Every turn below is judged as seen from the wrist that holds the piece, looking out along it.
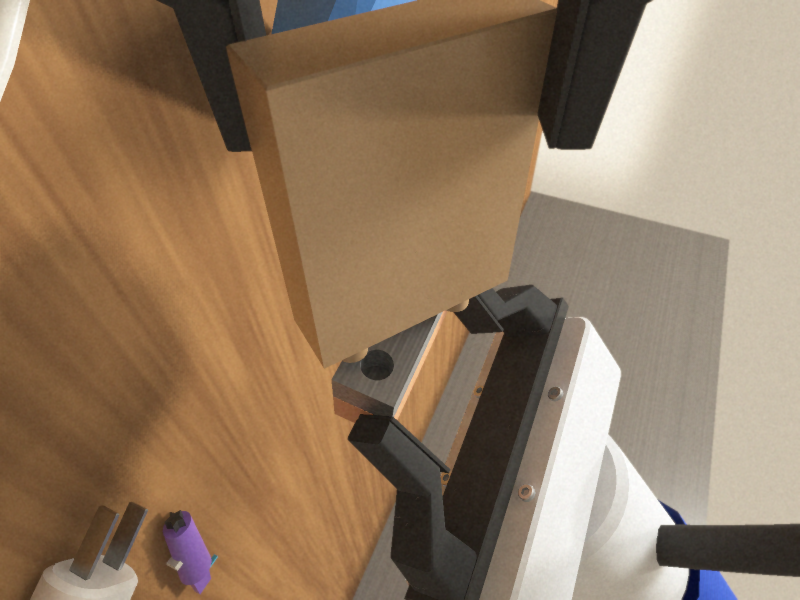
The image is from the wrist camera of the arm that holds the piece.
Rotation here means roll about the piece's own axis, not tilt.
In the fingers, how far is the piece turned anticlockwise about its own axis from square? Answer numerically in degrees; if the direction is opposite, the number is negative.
32
